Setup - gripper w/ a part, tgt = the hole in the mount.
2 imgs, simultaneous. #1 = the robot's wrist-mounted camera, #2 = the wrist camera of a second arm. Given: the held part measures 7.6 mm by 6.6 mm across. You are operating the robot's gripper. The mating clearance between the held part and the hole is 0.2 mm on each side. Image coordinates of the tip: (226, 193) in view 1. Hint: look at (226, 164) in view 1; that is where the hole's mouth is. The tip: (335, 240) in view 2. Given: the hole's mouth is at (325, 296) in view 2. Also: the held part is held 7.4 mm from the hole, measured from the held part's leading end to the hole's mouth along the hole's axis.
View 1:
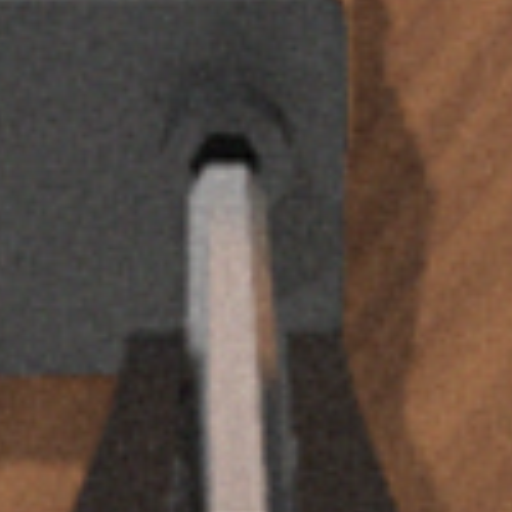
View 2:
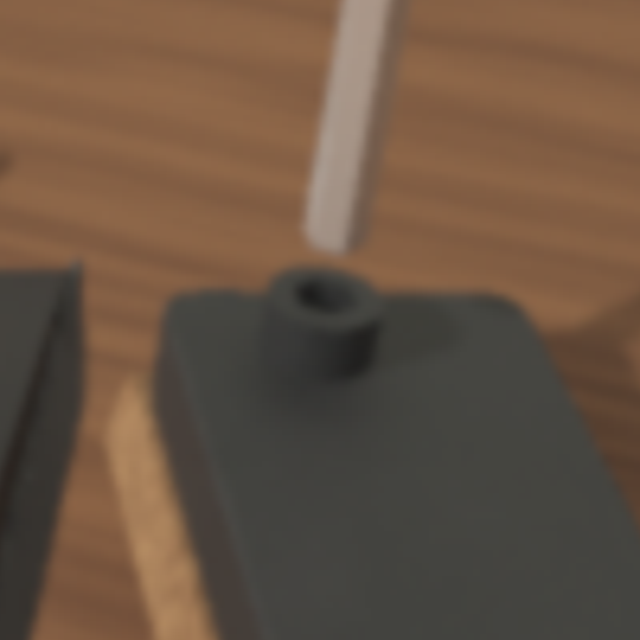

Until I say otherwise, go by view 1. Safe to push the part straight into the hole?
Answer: Yes. It's lined up and straight, so push it straight in.
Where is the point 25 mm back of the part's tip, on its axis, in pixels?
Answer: (230, 308)
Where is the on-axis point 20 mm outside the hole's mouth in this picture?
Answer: (229, 248)
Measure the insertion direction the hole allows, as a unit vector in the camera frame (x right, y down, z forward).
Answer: [-0.02, -0.27, 0.96]
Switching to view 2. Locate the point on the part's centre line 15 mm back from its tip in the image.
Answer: (355, 125)
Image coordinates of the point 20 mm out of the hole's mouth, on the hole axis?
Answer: (352, 143)
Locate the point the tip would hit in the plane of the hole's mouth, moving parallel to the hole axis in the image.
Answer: (325, 296)
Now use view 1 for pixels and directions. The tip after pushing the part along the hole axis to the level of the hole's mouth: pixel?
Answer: (225, 164)
